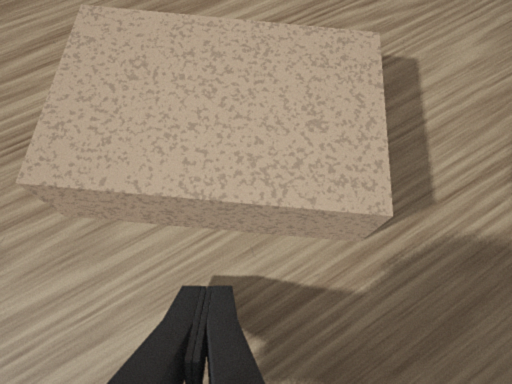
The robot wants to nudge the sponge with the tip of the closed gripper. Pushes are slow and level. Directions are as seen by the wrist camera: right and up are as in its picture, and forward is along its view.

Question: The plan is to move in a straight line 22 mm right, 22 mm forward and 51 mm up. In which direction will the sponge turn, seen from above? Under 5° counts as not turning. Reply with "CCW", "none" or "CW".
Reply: CCW

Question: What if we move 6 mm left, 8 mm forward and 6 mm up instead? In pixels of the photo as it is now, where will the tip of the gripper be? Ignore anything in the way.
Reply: (193, 275)
